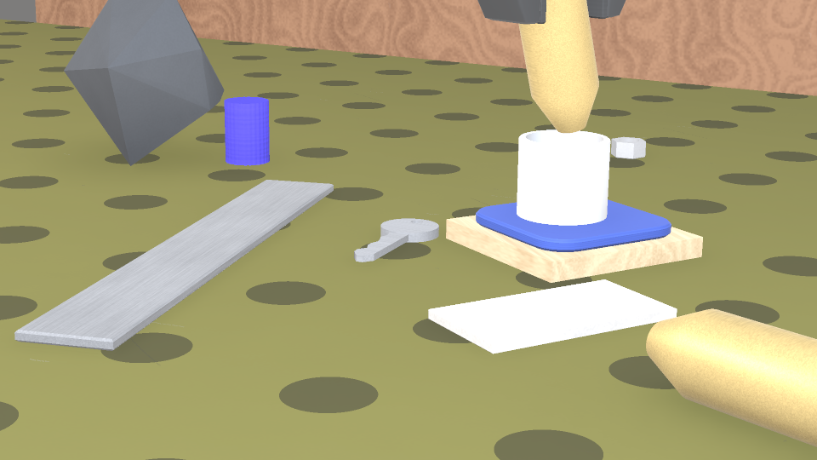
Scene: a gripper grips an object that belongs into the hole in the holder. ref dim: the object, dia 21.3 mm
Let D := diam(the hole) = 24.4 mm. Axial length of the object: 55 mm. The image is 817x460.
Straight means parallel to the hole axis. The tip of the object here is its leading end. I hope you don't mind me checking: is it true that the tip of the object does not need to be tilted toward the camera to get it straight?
No
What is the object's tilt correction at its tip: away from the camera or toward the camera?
The tip needs 12° toward the camera.
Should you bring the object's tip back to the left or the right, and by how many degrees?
The left, 11°
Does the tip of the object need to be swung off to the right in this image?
No.
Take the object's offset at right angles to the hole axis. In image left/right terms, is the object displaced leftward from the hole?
No
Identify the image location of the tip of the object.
[571, 127]
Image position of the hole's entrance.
[564, 137]
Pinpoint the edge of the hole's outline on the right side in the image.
[603, 139]
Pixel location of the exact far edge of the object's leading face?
[570, 121]
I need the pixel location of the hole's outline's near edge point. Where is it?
[564, 145]
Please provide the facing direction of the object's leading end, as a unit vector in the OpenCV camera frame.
[0.20, 0.88, 0.42]
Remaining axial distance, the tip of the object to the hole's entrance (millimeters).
3.1 mm
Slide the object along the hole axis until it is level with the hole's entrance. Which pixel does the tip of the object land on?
[571, 136]
